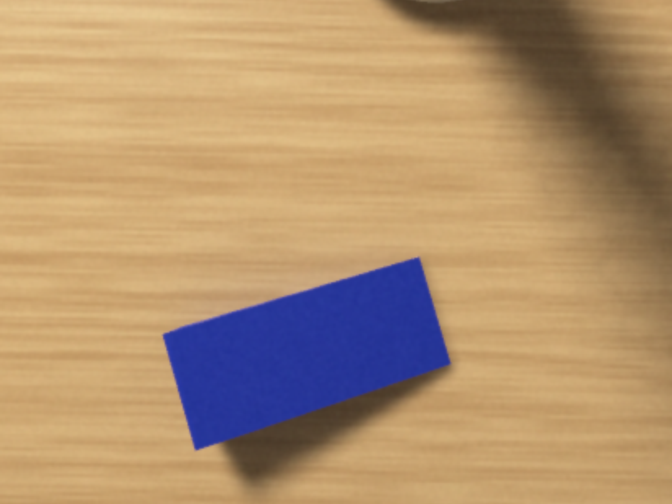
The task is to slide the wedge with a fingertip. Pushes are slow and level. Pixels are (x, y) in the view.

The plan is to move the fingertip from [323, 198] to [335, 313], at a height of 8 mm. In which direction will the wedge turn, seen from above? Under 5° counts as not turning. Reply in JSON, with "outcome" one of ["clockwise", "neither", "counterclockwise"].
{"outcome": "clockwise"}
